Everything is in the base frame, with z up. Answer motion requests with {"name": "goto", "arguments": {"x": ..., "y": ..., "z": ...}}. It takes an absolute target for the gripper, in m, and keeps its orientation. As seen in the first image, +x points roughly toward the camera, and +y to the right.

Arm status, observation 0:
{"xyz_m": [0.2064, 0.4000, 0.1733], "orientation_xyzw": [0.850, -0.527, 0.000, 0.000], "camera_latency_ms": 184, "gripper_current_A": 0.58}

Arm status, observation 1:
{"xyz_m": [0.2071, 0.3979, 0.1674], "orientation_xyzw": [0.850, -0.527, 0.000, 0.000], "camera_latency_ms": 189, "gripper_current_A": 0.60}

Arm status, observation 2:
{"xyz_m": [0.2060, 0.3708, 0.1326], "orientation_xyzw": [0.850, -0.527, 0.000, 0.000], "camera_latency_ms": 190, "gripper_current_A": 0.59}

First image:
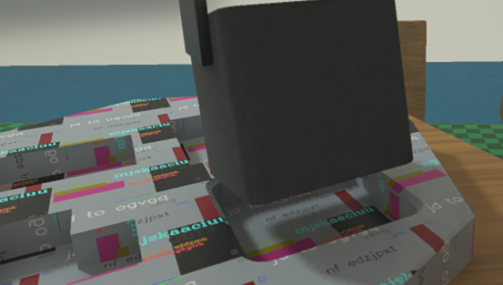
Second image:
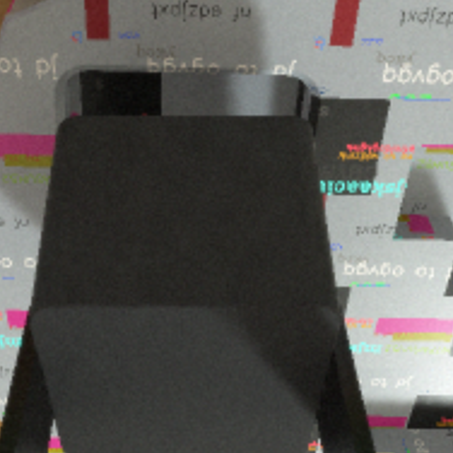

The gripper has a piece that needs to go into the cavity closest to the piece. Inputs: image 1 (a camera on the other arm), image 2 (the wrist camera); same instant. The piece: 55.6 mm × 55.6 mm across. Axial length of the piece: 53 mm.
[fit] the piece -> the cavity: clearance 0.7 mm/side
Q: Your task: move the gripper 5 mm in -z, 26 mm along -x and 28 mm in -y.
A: {"name": "goto", "arguments": {"x": 0.1800, "y": 0.3428, "z": 0.1276}}
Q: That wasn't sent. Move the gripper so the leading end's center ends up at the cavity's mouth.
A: {"name": "goto", "arguments": {"x": 0.2065, "y": 0.3710, "z": 0.1228}}
